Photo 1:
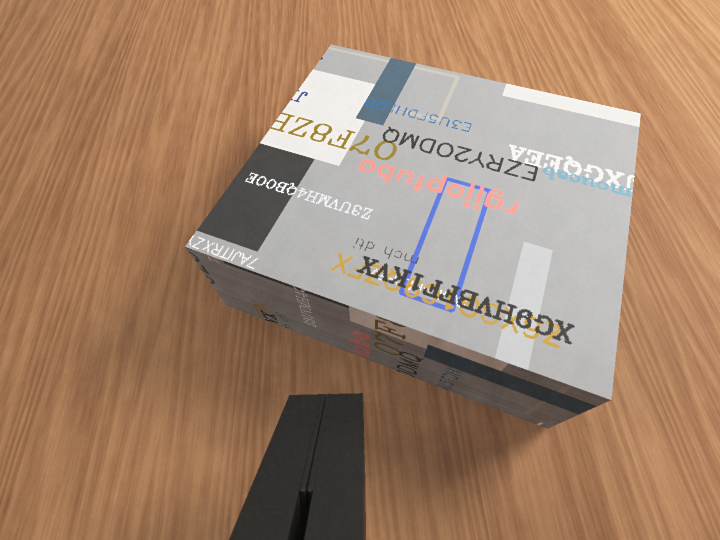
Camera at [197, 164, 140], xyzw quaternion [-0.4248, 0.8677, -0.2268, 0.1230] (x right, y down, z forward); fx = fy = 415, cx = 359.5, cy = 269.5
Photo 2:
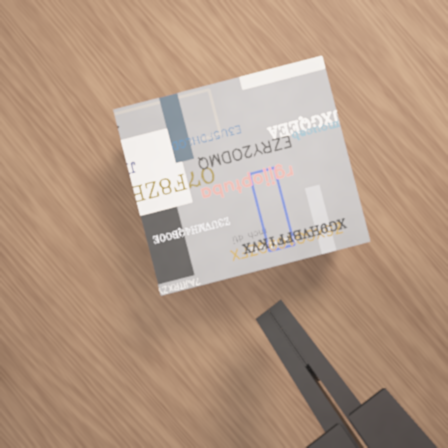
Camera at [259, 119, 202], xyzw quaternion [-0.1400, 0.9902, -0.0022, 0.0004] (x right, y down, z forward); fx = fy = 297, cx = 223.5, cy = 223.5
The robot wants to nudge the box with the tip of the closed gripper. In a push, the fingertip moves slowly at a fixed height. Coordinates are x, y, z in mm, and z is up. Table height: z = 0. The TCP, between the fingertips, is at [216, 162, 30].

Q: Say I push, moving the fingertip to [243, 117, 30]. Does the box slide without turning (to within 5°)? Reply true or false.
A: true

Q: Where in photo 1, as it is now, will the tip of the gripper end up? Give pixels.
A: [397, 263]
